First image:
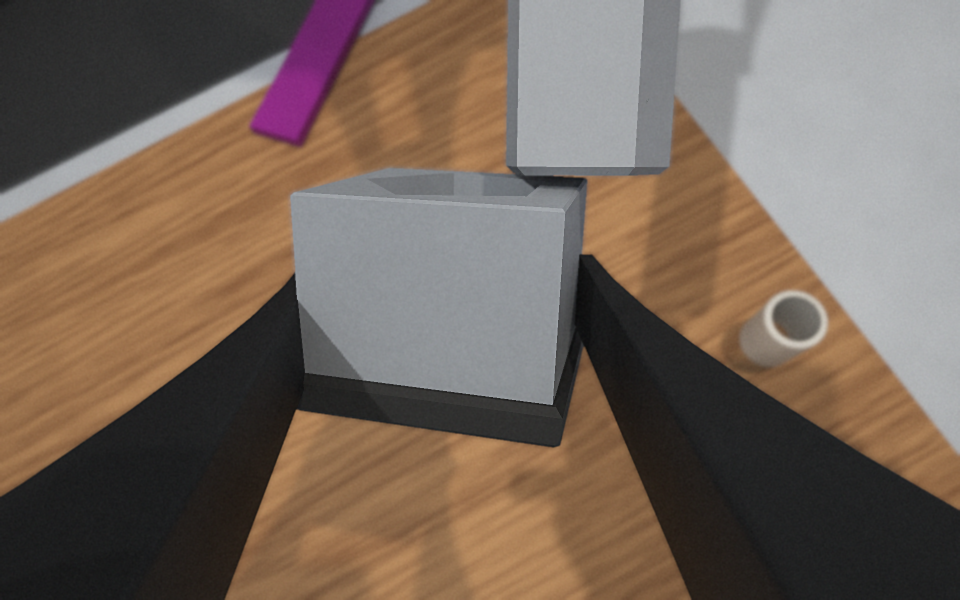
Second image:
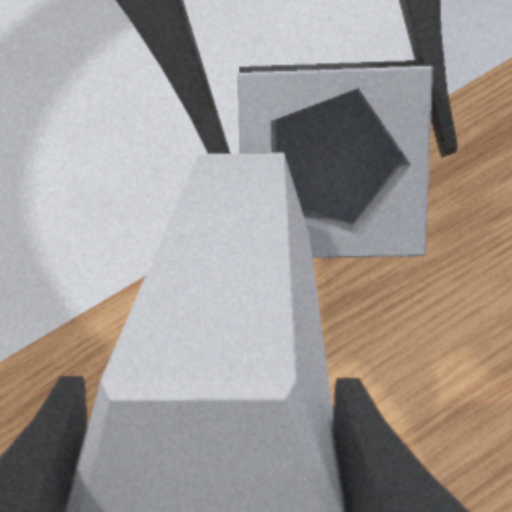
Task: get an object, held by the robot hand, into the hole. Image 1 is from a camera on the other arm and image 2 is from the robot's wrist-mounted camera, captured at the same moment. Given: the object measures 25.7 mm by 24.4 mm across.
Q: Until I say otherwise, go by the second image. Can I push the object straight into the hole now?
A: No. Tilt the object's rear end 2 degrees left and 5 degrees up in the image, pivoting on its tip. Roll it 19 degrees counterclockwise, as seen from its rear end. Shift the object 17.2 mm right and 8.3 mm up in the image. Then guide it straight in.
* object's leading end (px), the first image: (582, 174)
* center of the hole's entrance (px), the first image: (457, 183)
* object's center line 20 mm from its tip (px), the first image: (587, 34)
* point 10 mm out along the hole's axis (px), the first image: (458, 113)
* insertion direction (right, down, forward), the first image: [-0.02, 0.95, 0.31]
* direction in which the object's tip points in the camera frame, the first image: [0.00, 0.98, 0.22]
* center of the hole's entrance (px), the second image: (333, 166)
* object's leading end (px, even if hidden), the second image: (241, 212)
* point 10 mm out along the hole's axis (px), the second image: (334, 171)
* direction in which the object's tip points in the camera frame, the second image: [0.04, -0.43, 0.90]
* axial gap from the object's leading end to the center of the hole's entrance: 1.4 mm
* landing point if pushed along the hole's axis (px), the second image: (242, 211)
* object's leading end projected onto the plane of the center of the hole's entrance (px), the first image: (581, 183)
